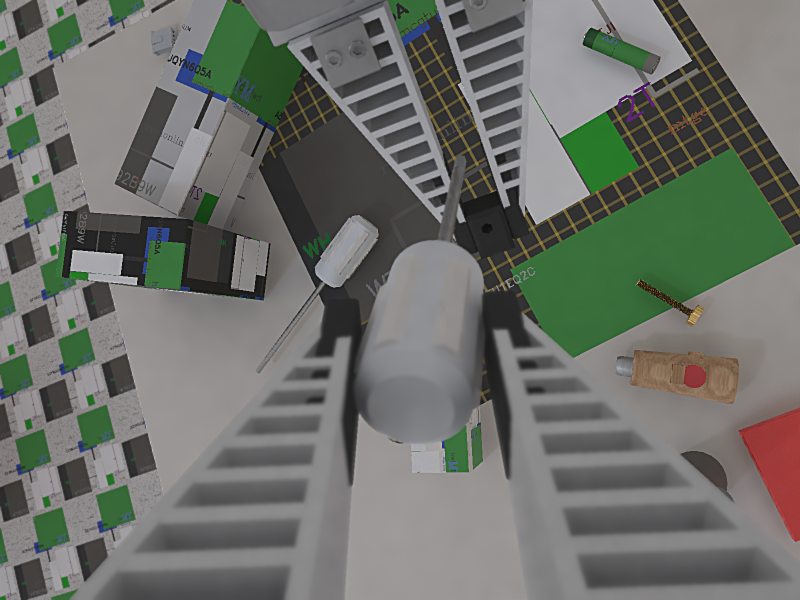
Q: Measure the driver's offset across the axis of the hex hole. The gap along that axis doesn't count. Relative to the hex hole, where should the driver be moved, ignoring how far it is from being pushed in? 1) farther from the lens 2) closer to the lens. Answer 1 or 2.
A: 1
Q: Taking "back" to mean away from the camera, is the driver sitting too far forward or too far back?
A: too far forward
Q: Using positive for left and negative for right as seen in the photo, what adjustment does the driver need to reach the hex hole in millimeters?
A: -2.8 mm
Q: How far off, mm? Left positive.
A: 2.8 mm
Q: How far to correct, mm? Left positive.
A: -2.8 mm
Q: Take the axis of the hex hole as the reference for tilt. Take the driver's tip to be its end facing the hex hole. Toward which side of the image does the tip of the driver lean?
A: Right
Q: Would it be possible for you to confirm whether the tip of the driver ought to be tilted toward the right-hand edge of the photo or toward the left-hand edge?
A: It ought to be tilted toward the left-hand edge.
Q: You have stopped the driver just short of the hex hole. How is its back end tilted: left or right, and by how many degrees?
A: Left, 8°
